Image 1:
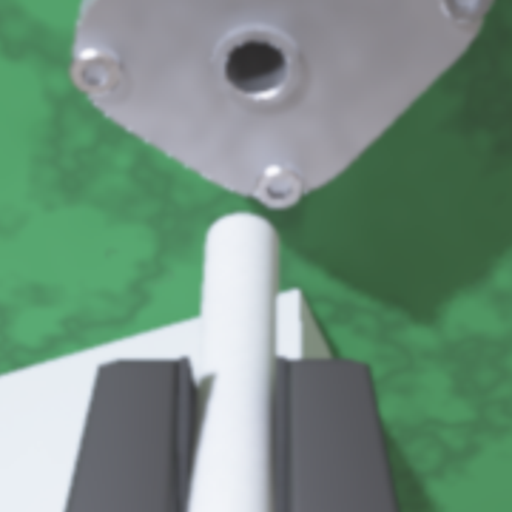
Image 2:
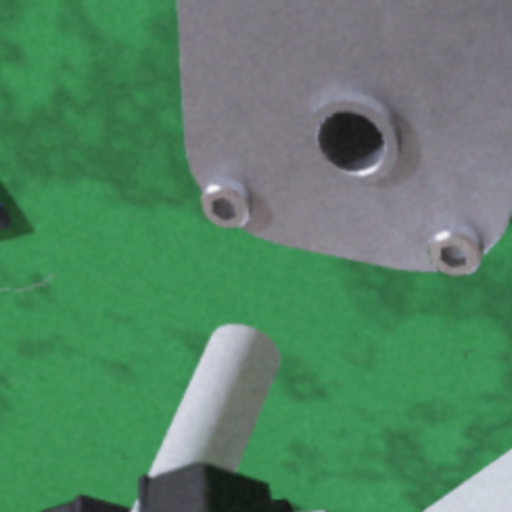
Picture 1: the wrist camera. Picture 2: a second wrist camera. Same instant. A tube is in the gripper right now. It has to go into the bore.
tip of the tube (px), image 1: (242, 242)
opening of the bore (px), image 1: (256, 69)
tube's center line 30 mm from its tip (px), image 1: (233, 475)
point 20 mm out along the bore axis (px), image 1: (253, 165)
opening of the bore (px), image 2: (350, 143)
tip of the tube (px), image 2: (245, 351)
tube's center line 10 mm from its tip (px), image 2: (212, 427)
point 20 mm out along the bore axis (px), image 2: (294, 260)
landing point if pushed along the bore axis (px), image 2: (344, 146)
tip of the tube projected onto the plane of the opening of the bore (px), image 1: (249, 69)
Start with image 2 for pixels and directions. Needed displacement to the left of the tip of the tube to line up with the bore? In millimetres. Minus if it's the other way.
-0.4
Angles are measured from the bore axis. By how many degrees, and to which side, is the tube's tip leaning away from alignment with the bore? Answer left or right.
2 degrees, left
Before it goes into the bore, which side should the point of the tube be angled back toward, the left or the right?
It should be angled back toward the right.
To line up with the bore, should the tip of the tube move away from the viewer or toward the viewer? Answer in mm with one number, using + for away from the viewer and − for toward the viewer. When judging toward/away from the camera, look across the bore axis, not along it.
-0.7
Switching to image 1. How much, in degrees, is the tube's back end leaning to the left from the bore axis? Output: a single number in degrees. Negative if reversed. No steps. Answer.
0
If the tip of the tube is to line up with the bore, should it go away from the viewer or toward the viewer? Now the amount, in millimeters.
0.0 mm
